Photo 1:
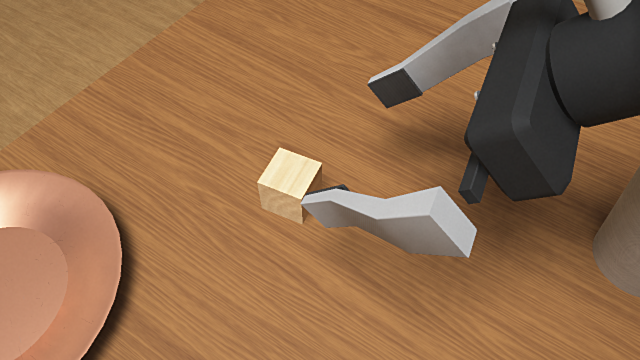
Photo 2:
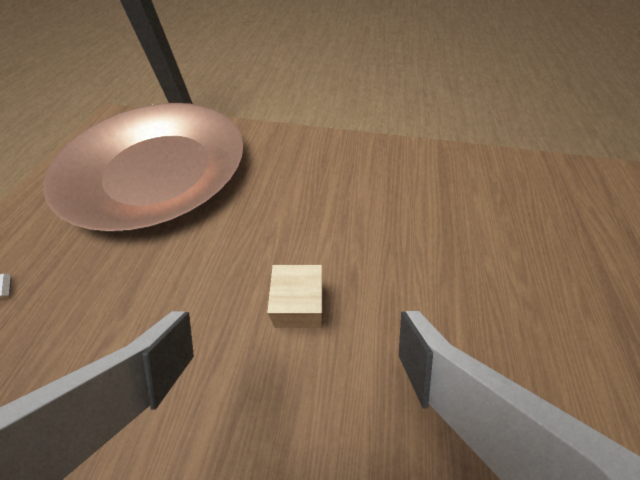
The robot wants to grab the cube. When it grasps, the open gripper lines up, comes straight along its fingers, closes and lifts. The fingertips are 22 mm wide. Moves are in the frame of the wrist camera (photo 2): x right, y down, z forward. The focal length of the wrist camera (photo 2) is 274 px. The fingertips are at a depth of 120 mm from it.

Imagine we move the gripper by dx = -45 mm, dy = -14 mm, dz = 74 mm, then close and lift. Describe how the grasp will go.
A finger hits the cube on the way in.
